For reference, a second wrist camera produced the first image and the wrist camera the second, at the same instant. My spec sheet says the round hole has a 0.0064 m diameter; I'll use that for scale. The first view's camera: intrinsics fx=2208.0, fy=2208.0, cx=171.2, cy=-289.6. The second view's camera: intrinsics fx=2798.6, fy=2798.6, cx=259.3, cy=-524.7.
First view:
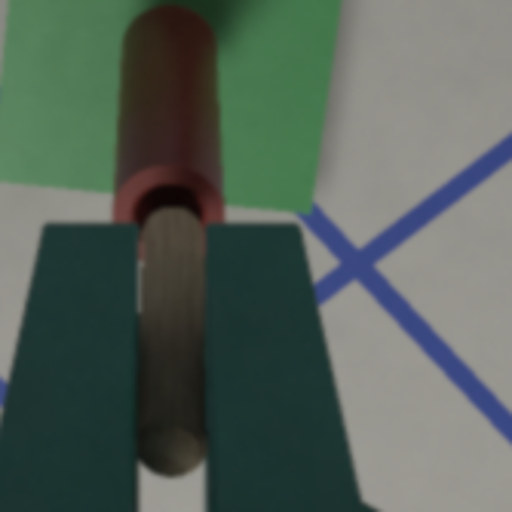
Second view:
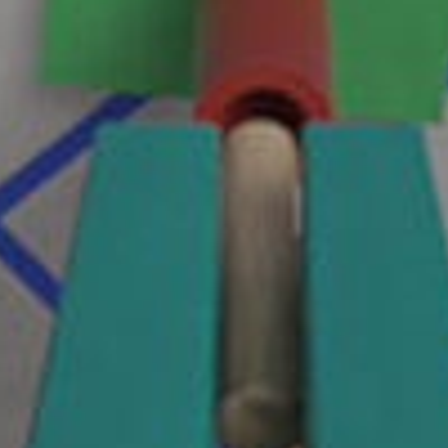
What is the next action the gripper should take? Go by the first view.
It's lined up and straight, so push it straight in.
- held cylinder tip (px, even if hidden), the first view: (172, 231)
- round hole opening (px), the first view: (168, 216)
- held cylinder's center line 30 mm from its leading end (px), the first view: (171, 415)
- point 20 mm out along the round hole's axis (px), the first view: (168, 329)
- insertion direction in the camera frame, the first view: [0.00, -0.26, 0.97]
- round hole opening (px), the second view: (263, 130)
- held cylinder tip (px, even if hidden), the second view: (258, 152)
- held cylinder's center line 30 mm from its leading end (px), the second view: (259, 385)
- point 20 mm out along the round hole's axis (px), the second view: (264, 273)
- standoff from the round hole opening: 3.1 mm
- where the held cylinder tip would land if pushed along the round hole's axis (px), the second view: (258, 132)
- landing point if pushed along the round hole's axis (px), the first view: (172, 215)
